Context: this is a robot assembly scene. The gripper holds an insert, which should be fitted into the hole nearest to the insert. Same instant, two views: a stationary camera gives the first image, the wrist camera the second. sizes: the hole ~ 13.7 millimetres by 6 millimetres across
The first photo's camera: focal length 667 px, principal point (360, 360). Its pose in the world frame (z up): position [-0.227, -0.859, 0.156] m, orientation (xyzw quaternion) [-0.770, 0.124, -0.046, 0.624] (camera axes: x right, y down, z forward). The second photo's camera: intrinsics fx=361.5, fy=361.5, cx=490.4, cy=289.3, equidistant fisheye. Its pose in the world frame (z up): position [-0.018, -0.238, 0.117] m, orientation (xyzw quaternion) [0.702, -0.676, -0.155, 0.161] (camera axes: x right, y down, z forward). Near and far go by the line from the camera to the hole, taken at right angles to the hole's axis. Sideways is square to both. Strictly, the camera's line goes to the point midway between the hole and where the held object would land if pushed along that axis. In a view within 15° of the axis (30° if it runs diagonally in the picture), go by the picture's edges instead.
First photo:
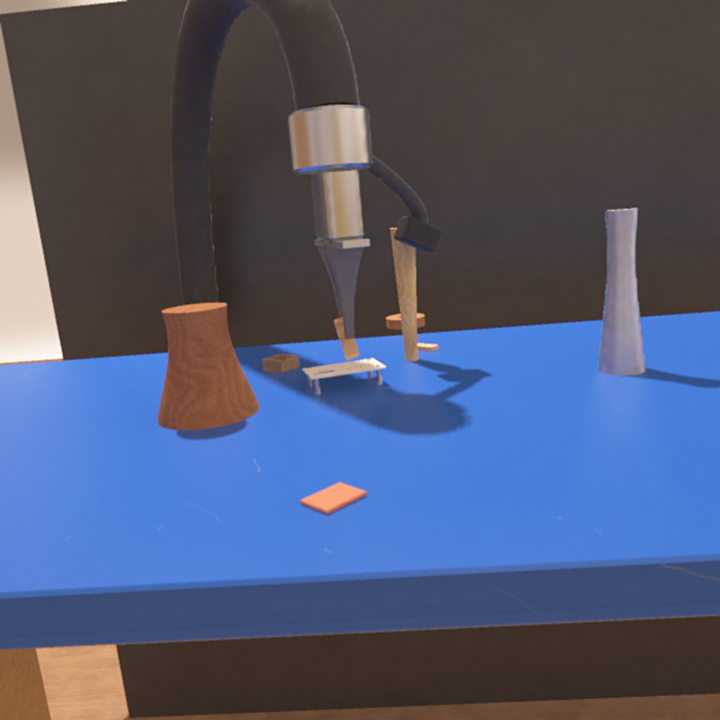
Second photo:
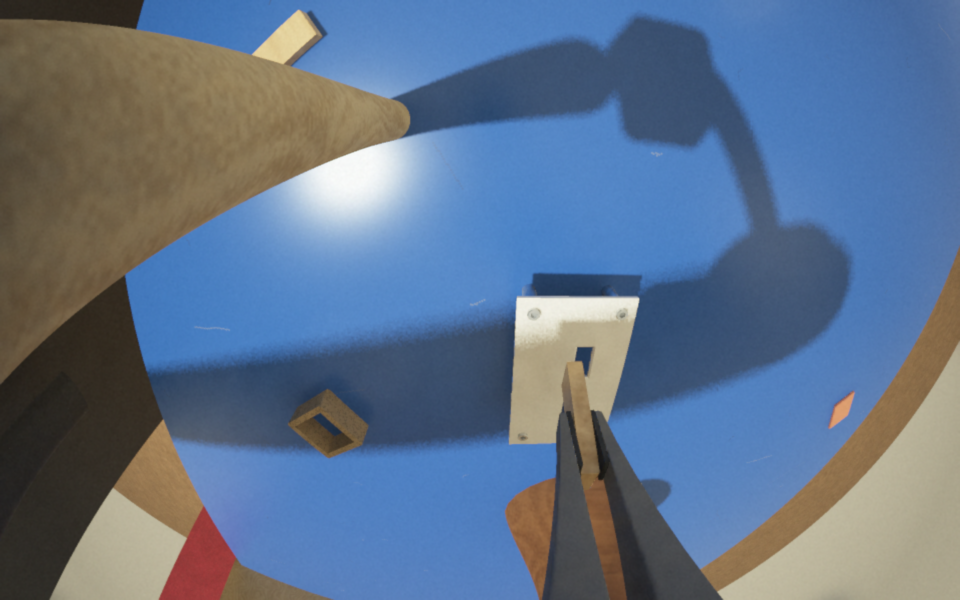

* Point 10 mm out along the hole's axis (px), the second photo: (588, 381)
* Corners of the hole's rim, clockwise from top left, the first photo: (345, 367), (359, 365), (361, 366), (347, 368)
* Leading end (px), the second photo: (571, 373)
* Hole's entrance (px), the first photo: (353, 367)
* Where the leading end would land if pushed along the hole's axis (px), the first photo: (353, 365)
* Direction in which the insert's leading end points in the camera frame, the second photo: [0.04, -0.62, 0.79]

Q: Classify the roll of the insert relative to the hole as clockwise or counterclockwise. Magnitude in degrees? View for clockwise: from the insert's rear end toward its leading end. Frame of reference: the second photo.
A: 1 deg counterclockwise
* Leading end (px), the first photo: (353, 357)
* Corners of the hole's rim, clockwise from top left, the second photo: (577, 348), (593, 347), (587, 378), (572, 378)
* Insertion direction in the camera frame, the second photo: [0.00, -0.44, 0.90]

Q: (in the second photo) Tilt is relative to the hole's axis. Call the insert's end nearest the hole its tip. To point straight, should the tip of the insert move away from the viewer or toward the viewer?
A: away

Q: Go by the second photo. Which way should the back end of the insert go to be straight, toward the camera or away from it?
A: Toward the camera, by 11°.

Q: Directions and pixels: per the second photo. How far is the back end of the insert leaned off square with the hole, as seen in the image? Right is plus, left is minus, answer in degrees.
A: -6°
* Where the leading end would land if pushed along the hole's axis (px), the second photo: (567, 359)
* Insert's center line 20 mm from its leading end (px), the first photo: (346, 337)
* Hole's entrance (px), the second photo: (582, 363)
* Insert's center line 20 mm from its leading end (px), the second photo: (578, 424)

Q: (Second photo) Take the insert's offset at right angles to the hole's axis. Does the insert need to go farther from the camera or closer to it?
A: Farther from the camera, by 4 mm.

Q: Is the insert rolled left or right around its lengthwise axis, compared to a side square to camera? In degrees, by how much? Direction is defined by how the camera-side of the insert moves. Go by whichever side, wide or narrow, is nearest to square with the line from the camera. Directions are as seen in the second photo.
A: 14 deg right

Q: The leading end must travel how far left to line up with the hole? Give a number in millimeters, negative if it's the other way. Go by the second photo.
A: -5

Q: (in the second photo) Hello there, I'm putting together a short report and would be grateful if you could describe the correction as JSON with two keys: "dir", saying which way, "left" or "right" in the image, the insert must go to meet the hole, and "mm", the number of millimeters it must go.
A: {"dir": "right", "mm": 5}

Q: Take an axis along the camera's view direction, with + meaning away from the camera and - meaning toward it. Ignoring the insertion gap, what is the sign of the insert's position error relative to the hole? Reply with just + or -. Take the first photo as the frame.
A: +

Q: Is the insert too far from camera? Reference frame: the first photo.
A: Yes

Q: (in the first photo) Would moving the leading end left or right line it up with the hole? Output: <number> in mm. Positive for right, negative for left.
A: 0

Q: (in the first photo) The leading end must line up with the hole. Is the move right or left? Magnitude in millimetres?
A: 0 mm
